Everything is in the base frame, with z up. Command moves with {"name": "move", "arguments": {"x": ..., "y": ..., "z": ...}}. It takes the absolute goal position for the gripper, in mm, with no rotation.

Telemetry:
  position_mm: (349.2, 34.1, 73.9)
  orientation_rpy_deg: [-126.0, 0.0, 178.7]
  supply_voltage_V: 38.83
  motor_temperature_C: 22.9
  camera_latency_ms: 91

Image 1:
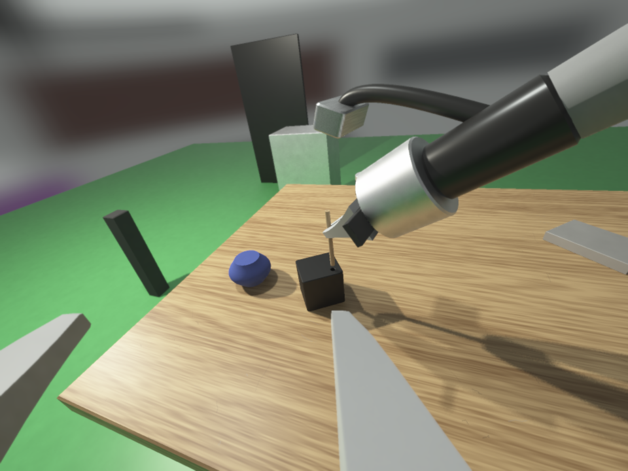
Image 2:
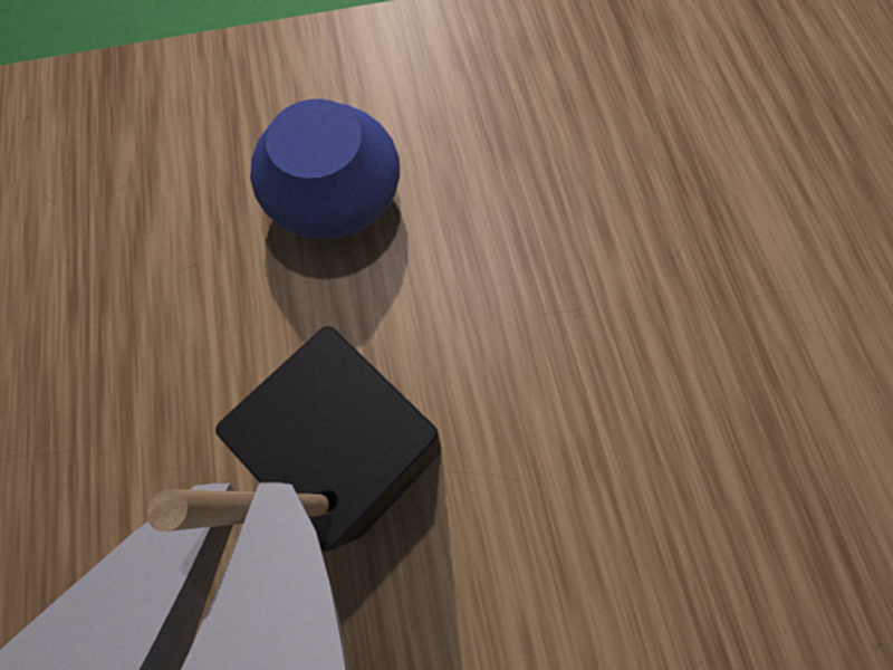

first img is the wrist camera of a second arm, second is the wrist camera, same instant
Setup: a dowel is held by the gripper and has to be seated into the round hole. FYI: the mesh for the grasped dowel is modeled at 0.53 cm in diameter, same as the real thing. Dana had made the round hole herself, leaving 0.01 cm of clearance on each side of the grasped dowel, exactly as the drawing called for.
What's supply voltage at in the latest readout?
38.83 V

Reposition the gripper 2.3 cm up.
{"name": "move", "arguments": {"x": 349.2, "y": 34.1, "z": 96.9}}
